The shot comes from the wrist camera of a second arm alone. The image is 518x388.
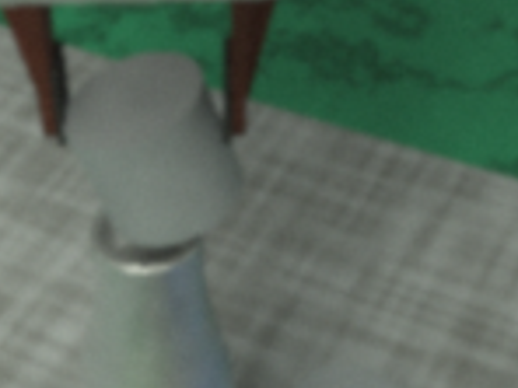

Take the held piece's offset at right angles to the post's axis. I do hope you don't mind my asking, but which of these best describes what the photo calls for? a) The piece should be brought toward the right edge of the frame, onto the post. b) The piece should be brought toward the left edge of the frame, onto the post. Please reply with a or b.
b
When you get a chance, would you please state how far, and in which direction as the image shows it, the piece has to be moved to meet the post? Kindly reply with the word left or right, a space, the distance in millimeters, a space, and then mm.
left 6 mm
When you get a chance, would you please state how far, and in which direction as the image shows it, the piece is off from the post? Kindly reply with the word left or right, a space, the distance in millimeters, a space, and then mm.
right 6 mm
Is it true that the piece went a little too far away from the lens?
Yes
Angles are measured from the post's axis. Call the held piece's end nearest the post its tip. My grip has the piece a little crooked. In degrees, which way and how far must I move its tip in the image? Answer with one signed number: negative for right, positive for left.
17°
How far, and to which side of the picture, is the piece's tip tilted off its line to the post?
17° to the right
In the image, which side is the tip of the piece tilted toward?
Right
